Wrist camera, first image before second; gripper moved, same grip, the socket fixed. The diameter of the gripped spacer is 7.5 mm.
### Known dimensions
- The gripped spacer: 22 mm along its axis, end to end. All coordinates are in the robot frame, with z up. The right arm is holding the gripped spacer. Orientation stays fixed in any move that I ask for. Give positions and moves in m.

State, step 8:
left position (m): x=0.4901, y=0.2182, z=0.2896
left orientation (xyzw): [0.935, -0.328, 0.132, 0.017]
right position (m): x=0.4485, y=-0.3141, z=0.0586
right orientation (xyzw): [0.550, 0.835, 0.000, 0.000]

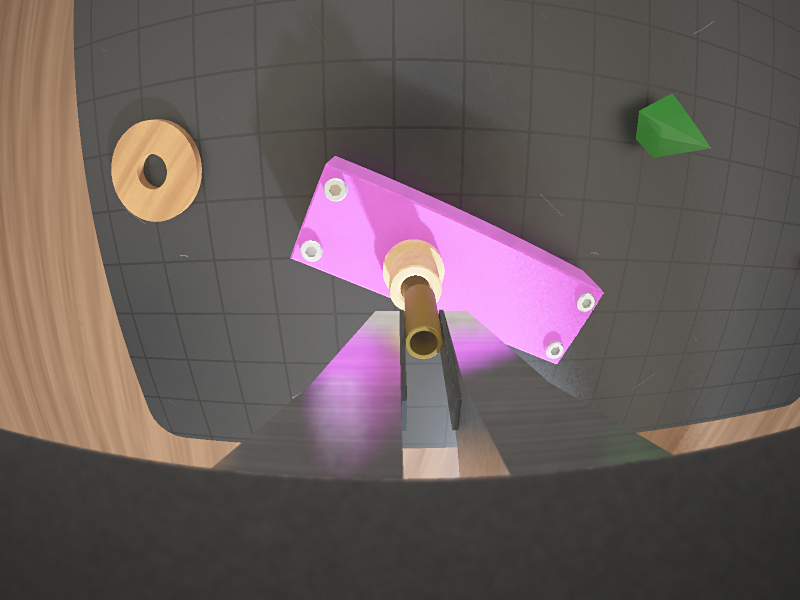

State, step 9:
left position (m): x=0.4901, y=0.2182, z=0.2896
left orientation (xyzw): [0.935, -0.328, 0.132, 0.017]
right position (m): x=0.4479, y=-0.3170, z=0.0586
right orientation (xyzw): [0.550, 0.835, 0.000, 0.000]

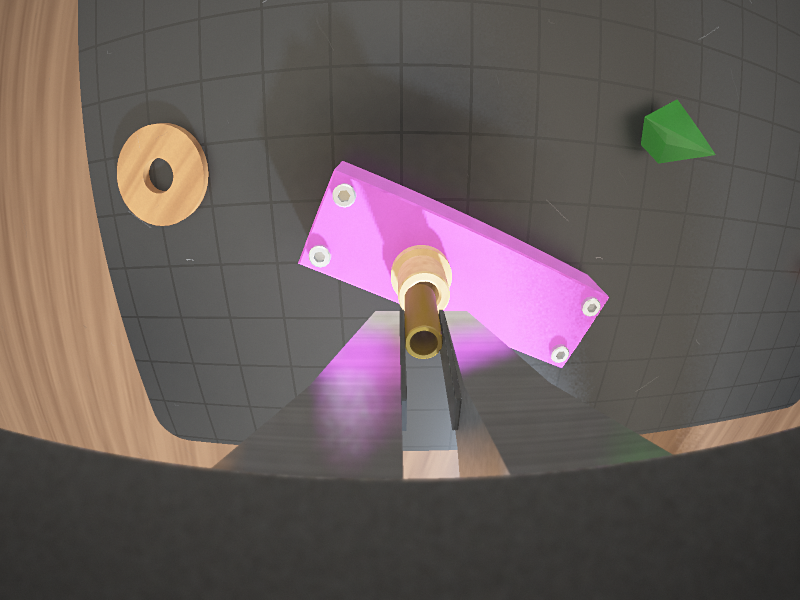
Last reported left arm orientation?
[0.935, -0.328, 0.132, 0.017]

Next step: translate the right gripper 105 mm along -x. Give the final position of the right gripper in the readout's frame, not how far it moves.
x=0.3429, y=-0.3170, z=0.0586
